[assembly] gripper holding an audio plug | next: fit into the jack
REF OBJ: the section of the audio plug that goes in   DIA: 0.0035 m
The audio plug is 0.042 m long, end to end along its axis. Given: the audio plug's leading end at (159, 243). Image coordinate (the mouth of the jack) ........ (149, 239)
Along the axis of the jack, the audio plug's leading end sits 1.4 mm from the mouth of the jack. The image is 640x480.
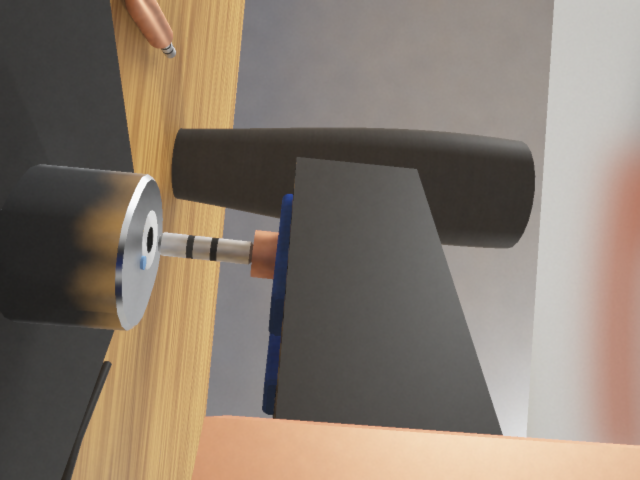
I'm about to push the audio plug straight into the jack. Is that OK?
Yes. It's lined up and straight, so push it straight in.

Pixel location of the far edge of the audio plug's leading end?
(161, 243)

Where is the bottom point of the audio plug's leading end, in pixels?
(158, 251)

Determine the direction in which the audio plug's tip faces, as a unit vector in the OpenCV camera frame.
[-0.99, -0.11, -0.07]

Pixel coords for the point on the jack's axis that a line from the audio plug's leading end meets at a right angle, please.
(159, 240)

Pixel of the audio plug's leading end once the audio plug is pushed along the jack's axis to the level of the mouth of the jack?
(150, 242)

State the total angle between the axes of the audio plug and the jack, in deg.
2
